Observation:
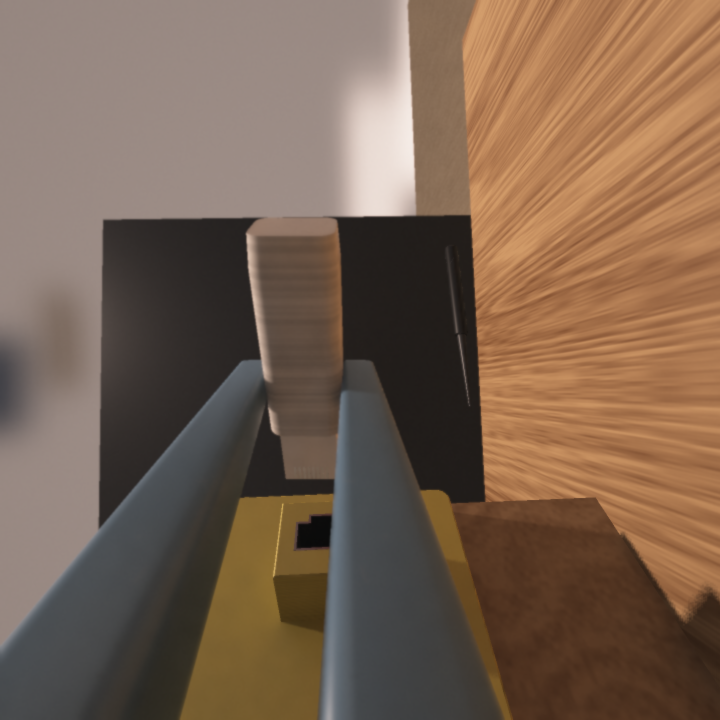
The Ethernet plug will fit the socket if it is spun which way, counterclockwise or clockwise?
counterclockwise

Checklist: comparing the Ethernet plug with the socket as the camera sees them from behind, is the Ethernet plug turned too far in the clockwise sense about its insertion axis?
Yes

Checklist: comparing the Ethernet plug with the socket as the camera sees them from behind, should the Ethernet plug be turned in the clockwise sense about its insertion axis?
No

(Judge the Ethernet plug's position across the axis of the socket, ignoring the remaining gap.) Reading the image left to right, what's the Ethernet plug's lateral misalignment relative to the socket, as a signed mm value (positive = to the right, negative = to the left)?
-0.6 mm

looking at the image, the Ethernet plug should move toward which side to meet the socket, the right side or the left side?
the right side
